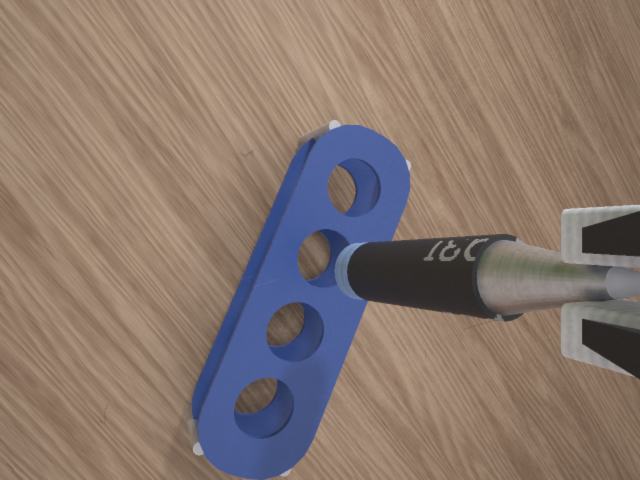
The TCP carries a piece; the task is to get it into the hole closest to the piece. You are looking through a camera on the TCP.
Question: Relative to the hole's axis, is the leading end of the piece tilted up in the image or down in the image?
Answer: down
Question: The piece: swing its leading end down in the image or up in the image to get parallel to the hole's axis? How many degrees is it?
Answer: up, 6 degrees
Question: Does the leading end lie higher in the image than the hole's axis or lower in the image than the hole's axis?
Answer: lower
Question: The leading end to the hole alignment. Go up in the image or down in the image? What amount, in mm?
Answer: up, 1.4 mm
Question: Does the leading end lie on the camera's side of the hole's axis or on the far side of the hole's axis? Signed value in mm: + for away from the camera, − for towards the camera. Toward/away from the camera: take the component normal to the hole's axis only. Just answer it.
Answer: 3.4
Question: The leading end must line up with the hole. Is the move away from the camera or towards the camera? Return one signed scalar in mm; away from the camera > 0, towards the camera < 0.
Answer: -3.4
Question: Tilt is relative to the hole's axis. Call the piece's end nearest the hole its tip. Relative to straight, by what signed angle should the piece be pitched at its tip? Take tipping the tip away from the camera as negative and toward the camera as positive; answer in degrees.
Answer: -3°
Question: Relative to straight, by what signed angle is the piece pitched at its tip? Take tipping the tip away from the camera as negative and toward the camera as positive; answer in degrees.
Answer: +3°
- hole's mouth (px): (325, 258)
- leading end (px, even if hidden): (358, 270)
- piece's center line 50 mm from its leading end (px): (460, 275)
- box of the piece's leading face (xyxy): [336, 245, 379, 295]
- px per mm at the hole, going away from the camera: 2.4
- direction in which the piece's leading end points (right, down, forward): [-0.42, 0.05, 0.91]
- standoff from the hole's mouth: 22.7 mm
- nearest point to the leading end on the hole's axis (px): (350, 264)
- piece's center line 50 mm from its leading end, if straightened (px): (447, 293)
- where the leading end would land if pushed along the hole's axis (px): (332, 264)
